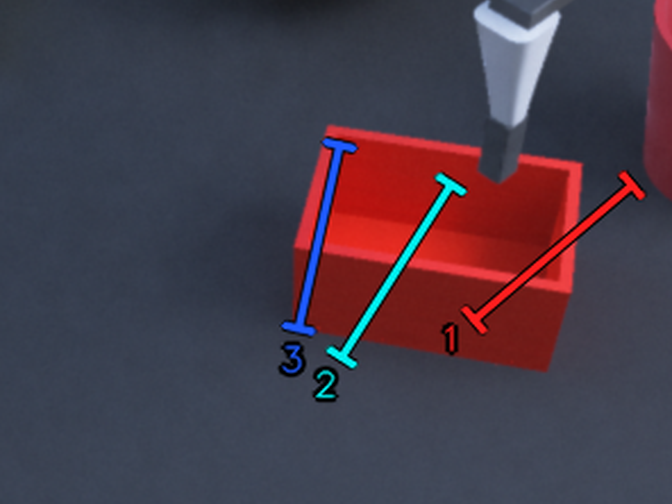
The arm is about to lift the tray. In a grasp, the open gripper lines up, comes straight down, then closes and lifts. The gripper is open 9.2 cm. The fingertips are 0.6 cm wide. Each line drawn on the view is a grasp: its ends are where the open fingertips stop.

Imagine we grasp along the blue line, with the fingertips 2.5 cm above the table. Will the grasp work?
Yes.
